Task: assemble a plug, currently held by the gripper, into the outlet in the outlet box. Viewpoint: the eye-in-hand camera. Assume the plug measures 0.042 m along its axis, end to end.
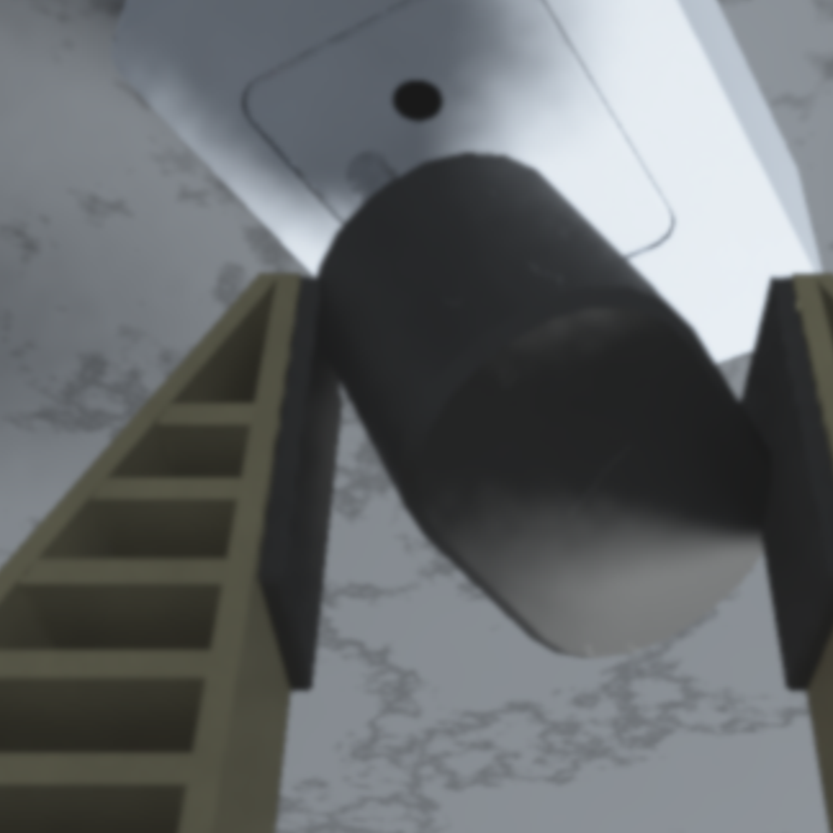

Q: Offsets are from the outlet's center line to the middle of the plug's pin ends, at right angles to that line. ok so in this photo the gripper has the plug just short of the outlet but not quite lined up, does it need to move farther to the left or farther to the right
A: farther to the right

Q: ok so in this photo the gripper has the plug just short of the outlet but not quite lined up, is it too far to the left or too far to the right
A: too far to the left

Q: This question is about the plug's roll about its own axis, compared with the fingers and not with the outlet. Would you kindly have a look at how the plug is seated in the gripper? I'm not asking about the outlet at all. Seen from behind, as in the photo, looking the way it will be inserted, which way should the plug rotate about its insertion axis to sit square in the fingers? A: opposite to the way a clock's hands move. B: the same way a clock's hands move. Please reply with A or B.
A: B

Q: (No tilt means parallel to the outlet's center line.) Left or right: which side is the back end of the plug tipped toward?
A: Right

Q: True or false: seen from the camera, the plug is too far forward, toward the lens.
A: False

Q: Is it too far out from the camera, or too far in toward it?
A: Too far out from the camera, 3.3 mm.

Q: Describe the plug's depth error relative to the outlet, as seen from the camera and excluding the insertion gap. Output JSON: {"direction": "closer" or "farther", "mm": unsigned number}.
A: {"direction": "farther", "mm": 3.3}

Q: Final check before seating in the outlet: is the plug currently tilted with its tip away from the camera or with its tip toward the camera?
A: It is tilted with its tip 16.4° away from the camera.

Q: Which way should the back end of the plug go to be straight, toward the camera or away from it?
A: Away from the camera, by 16.4°.
